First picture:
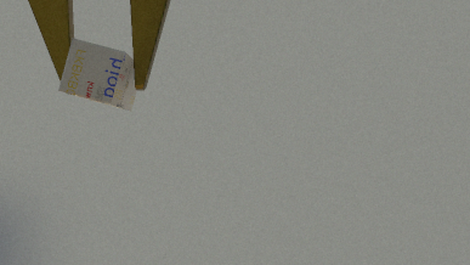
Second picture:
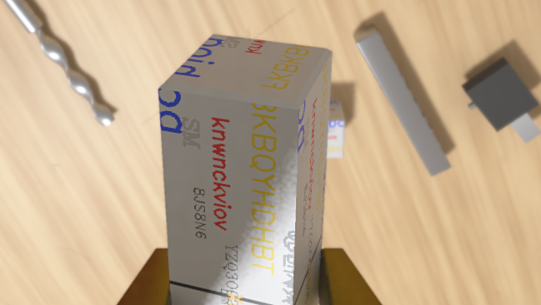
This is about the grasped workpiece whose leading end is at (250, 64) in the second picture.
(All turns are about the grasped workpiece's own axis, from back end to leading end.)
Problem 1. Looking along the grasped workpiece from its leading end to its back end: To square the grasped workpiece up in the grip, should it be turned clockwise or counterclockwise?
Counterclockwise
